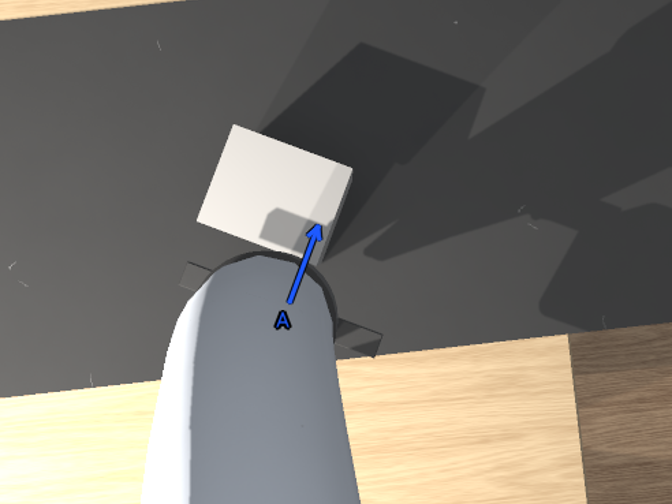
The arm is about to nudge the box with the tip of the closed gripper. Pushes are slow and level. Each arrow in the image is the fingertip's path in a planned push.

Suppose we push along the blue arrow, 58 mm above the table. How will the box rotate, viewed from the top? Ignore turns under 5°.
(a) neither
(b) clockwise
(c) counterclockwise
c
